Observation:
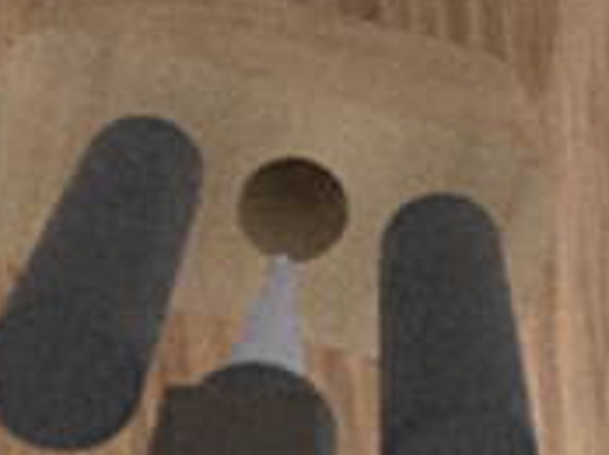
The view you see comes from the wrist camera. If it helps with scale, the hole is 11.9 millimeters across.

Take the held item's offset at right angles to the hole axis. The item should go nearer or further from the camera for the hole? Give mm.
Nearer, 1.3 mm.

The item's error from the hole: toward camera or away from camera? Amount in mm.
Away from camera, 1.3 mm.
